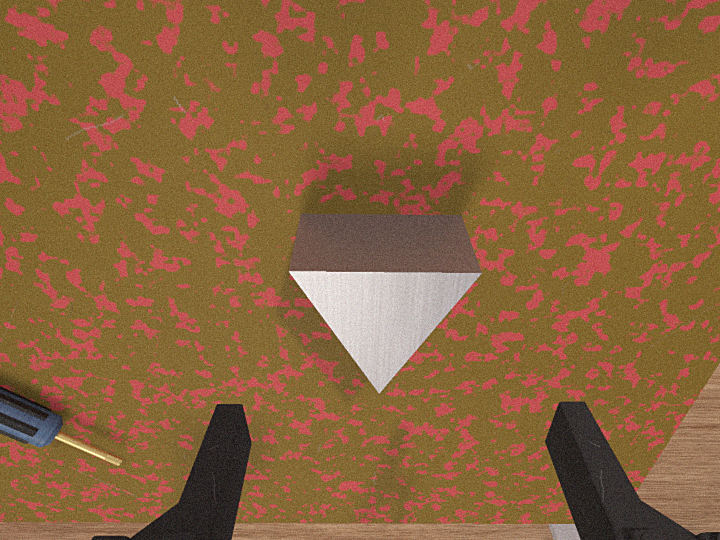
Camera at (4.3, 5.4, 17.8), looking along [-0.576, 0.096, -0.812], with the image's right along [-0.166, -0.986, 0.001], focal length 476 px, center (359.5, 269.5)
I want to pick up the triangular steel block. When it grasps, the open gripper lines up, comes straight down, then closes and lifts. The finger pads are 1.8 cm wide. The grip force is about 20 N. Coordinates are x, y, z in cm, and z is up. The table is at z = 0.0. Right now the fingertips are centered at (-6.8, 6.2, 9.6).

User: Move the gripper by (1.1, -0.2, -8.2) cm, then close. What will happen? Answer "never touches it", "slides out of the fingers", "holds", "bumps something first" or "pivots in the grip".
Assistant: holds

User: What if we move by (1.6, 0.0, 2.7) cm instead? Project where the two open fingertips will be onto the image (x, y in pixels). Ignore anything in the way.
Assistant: (200, 486) and (598, 484)

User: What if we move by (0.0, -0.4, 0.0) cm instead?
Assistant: (262, 423) and (567, 421)
